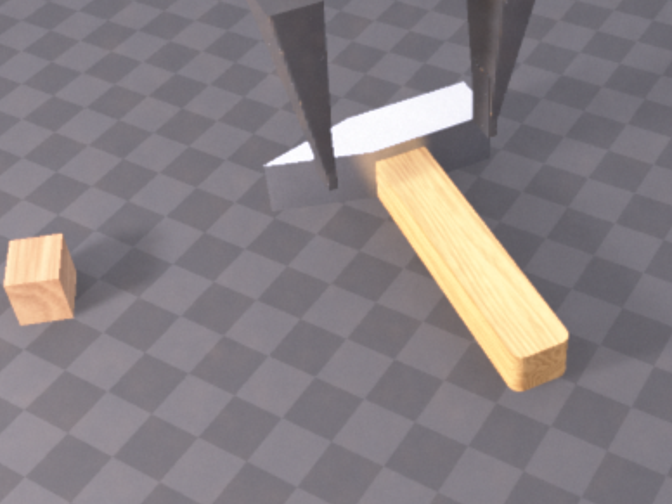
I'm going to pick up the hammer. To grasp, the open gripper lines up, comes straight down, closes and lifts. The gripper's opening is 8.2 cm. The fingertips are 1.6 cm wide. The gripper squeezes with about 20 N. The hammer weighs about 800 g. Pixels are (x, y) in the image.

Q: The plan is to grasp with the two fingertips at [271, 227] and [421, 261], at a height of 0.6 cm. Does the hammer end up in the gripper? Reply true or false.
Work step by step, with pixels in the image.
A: Way in: a finger hits the hammer at [423, 231].
Answer: false
